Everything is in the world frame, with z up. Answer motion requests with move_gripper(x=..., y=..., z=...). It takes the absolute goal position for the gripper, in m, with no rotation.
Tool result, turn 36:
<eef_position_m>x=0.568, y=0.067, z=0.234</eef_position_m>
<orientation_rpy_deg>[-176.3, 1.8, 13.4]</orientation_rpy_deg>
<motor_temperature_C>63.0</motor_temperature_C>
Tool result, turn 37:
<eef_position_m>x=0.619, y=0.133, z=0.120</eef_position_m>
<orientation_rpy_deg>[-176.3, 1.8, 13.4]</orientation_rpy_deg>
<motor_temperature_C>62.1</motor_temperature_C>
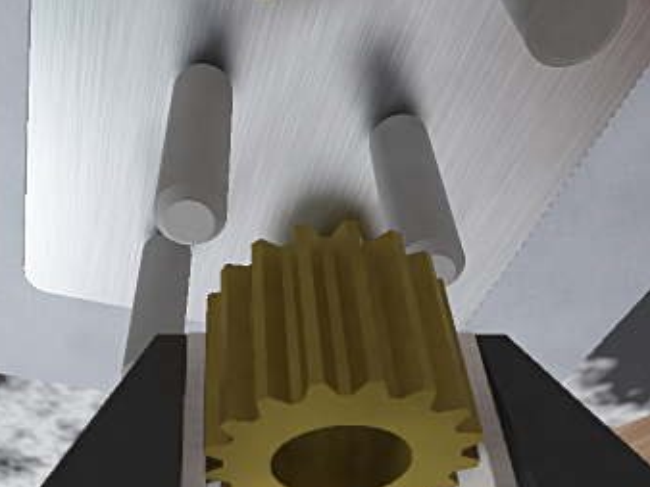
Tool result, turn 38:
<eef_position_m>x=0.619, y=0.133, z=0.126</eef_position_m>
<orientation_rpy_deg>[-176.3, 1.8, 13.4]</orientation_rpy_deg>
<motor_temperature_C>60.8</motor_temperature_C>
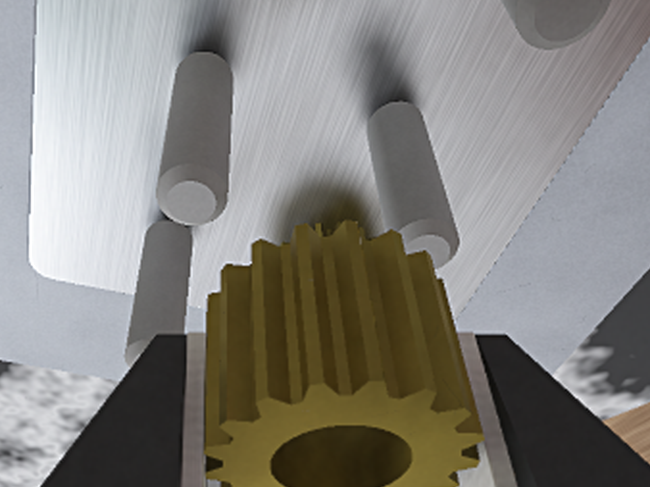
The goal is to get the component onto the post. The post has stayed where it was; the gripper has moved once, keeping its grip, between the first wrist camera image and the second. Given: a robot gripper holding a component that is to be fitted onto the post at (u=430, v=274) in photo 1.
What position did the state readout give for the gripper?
x=0.619, y=0.133, z=0.126
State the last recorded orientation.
[-176.3, 1.8, 13.4]
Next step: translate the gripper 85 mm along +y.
move_gripper(x=0.619, y=0.218, z=0.126)
